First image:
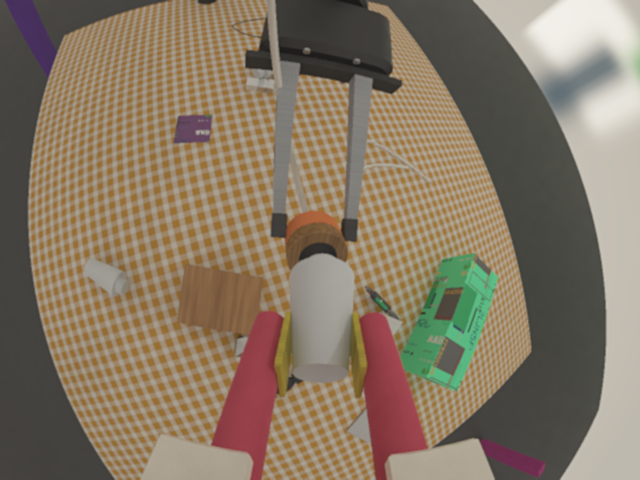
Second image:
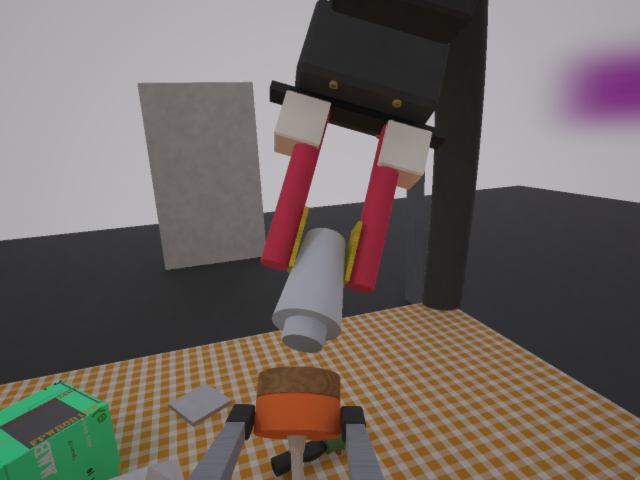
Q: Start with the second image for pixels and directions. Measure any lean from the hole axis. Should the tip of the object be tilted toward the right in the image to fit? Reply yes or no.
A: yes

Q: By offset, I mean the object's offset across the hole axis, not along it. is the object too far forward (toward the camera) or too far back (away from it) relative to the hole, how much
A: too far forward, 4.7 mm

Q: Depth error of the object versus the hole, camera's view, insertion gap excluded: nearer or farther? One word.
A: nearer

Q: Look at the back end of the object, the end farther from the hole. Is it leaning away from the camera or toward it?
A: Away

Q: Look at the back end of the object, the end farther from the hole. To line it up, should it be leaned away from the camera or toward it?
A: Toward it

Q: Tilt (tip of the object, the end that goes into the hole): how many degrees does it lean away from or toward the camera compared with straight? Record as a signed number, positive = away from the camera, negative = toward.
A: -6°
